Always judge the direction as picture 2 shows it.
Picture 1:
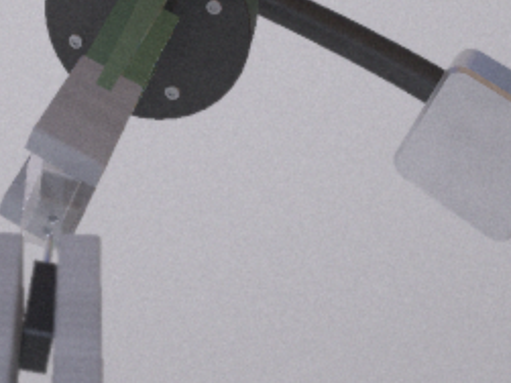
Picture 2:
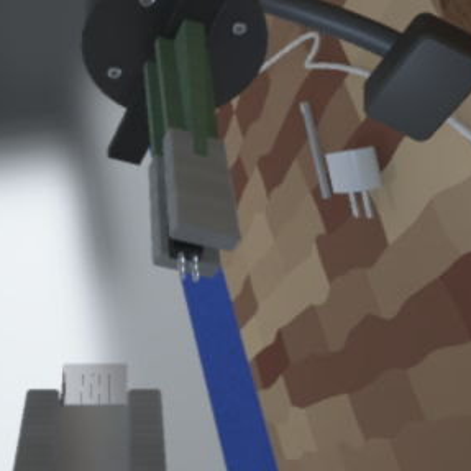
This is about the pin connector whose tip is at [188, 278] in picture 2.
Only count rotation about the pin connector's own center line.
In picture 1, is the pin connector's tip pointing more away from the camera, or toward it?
away

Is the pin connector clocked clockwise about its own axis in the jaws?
no

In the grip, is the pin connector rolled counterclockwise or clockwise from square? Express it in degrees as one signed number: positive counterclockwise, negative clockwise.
8
